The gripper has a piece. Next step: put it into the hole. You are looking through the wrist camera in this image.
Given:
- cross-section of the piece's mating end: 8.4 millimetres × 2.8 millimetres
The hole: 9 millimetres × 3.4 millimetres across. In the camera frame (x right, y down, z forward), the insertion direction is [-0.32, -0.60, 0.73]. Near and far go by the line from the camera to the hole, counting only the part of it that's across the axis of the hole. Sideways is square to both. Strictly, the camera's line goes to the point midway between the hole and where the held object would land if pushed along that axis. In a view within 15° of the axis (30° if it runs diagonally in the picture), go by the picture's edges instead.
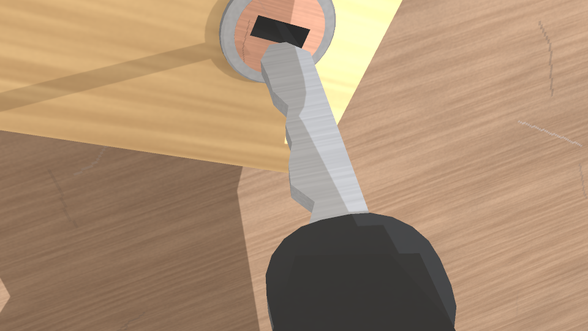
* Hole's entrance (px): [280, 32]
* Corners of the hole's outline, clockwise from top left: [258, 14], [310, 29], [301, 48], [249, 35]
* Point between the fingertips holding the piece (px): [357, 300]
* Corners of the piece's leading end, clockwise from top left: [269, 44], [286, 42], [286, 56], [270, 59]
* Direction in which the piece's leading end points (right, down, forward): [-0.23, -0.76, 0.61]
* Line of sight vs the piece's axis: 42°
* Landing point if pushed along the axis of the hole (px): [273, 42]
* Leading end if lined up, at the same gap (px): [285, 40]
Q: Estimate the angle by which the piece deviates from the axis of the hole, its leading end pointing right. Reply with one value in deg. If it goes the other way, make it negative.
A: 10
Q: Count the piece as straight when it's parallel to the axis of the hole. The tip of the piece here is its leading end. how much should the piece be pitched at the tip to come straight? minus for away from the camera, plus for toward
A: -7°
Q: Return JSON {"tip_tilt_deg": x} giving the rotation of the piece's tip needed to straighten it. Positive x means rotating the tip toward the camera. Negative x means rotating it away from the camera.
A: {"tip_tilt_deg": -7}
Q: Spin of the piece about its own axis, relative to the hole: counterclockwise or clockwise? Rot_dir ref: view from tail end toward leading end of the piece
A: Counterclockwise
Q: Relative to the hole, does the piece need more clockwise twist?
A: Yes.
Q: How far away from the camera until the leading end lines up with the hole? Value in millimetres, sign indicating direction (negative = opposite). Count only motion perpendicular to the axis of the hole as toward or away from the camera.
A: -0.8
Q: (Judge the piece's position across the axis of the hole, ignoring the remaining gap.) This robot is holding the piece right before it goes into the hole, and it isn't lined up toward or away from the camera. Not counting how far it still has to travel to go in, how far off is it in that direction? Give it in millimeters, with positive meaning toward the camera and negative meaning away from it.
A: -0.8 mm
